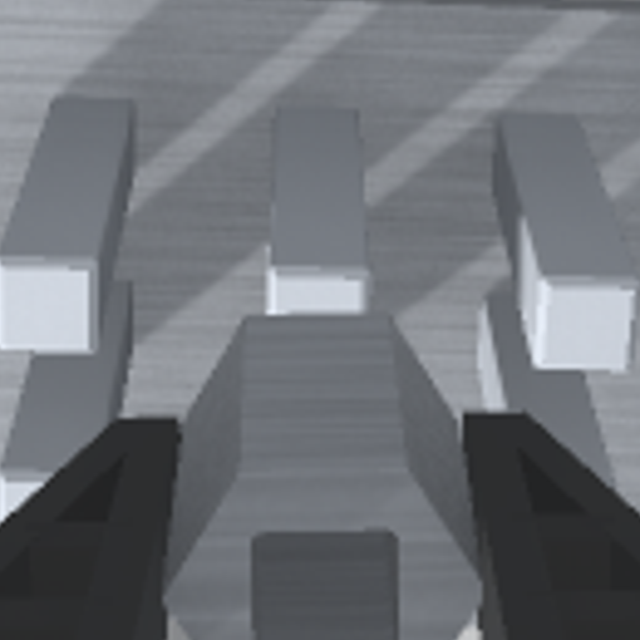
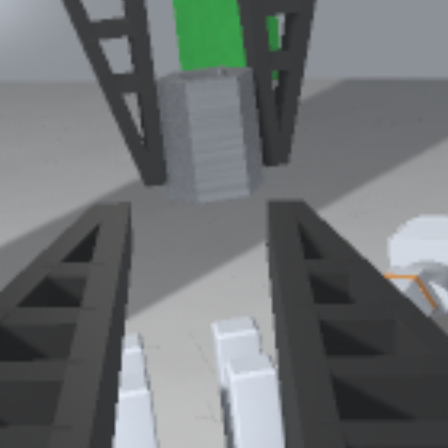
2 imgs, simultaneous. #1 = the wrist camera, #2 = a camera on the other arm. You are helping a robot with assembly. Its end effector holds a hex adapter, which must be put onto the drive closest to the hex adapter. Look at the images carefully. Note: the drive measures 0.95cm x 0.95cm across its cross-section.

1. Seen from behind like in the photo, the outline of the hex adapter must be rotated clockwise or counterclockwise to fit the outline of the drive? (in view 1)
clockwise
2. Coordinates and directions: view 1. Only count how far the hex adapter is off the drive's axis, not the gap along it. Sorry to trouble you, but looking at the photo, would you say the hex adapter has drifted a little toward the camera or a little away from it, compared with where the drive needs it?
toward
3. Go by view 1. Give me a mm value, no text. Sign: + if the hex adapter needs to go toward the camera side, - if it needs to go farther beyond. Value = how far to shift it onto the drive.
-4.3
